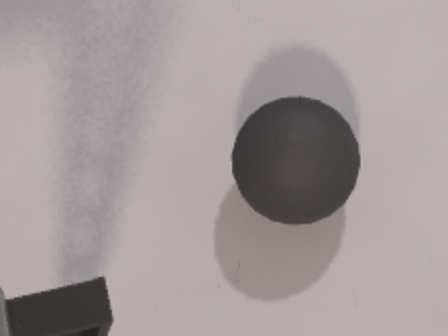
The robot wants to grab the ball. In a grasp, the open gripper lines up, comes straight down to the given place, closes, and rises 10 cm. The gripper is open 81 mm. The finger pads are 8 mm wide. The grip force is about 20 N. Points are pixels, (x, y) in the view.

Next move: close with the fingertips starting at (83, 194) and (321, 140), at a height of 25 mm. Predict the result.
A finger hits the ball on the way in.
